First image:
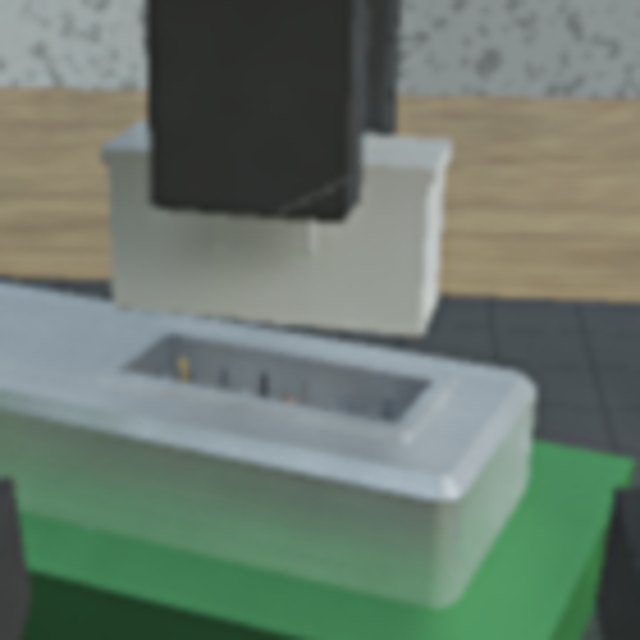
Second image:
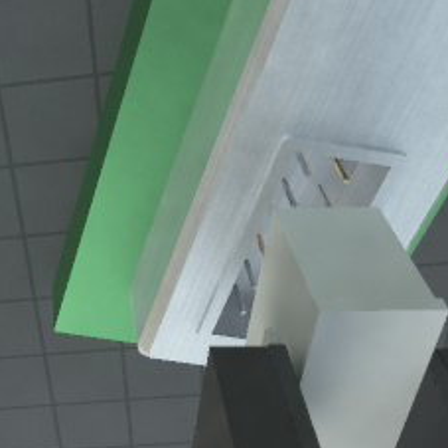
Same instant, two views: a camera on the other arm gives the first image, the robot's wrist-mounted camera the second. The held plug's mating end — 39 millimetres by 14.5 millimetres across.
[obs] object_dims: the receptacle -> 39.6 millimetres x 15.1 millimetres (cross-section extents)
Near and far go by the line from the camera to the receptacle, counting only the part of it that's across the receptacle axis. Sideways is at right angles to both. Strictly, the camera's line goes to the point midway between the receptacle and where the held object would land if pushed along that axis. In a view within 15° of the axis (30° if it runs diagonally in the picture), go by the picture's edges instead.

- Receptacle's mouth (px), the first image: x=275, y=375
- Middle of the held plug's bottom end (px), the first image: x=277, y=304
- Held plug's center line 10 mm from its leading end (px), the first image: x=278, y=229
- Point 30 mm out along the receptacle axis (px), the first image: x=277, y=152
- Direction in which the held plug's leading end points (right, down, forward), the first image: [-0.01, 0.92, 0.40]
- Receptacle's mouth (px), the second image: x=294, y=257
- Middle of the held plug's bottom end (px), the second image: x=299, y=308
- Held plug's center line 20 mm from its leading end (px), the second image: x=345, y=417
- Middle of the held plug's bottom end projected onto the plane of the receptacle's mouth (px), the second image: x=281, y=260
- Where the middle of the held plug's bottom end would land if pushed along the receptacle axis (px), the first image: x=276, y=381
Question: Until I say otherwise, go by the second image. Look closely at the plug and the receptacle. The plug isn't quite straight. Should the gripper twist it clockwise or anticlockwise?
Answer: clockwise
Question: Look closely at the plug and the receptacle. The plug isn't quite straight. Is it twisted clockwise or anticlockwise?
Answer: anticlockwise
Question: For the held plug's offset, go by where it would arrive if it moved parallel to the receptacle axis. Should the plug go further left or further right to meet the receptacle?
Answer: right
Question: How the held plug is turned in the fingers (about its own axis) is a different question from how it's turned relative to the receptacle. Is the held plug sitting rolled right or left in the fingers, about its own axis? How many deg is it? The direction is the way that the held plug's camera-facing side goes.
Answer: 0 degrees
